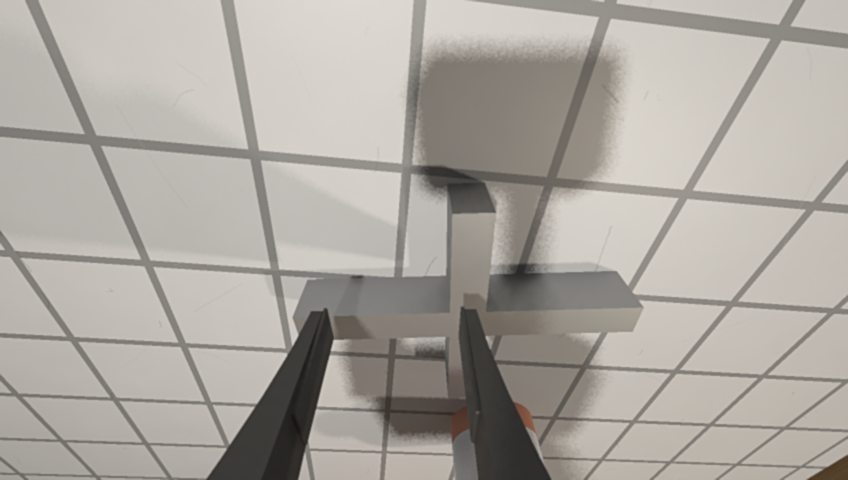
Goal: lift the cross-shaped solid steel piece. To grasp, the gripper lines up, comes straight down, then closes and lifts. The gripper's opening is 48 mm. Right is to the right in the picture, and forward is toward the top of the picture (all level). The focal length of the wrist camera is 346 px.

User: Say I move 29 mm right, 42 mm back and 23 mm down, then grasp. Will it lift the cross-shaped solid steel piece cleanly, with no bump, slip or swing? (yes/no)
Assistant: yes

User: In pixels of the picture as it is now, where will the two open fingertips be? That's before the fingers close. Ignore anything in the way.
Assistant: (410, 345) and (507, 344)

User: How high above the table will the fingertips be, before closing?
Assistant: 14 mm

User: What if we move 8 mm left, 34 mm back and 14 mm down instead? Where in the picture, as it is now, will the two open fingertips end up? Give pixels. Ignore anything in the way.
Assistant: (330, 352) and (434, 351)
